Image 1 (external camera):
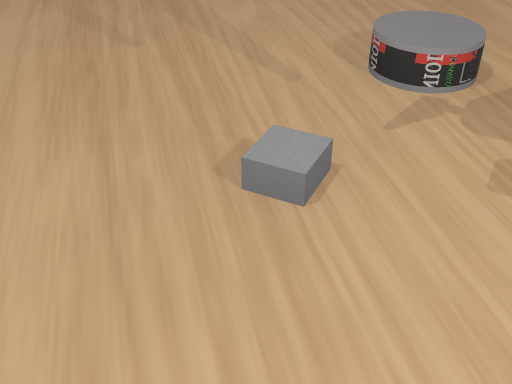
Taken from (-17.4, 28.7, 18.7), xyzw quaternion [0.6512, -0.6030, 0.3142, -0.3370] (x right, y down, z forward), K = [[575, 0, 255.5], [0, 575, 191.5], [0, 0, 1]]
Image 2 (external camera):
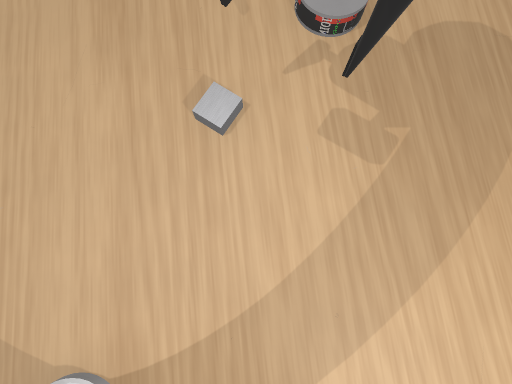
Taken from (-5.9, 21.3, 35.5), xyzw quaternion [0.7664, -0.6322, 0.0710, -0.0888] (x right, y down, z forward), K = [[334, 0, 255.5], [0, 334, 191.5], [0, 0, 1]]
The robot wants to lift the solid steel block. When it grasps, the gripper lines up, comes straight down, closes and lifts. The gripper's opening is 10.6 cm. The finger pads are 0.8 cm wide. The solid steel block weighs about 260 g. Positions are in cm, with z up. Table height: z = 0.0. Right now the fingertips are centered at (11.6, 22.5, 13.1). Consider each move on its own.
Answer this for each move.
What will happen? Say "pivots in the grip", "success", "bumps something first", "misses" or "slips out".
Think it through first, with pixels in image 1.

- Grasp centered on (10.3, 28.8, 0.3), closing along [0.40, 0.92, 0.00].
Open fingertips: (211, 153) and (378, 201)
Their height above the table: 0.3 cm
Way in: clear.
The fingers overlap it by 1.8 cm from their tips.
Width at the pads: 3.7 cm
Once gripped, the pads press on it head-on.
Weight: about 260 g
Center of mass: (287, 163), 0.1 cm horizontally from the middle of where it's gripped
The pads can hold that.
Answer: success

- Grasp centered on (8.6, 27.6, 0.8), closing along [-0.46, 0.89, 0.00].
Open fingertips: (219, 209) and (392, 166)
Their height above the table: 0.8 cm
Way in: clear.
The fingers overlap it by 1.3 cm from their tips.
They meet a corner or a slope.
That's too steep for friction to hold.
Answer: slips out

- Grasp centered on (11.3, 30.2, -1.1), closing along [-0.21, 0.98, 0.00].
Open fingertips: (178, 192) and (351, 179)
Their height above the table: -1.1 cm
Way in: a finger hits the table at (175, 181).
Answer: bumps something first

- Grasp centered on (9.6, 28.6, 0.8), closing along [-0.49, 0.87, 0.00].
Open fingertips: (204, 199) and (371, 155)
Their height above the table: 0.8 cm
Way in: clear.
The fingers overlap it by 1.3 cm from their tips.
They meet a corner or a slope.
That's too steep for friction to hold.
Answer: slips out

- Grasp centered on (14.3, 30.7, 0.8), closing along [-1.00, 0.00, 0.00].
Open fingertips: (253, 180) and (266, 97)
Their height above the table: 0.8 cm
Way in: a finger hits the solid steel block at (260, 162).
Answer: bumps something first
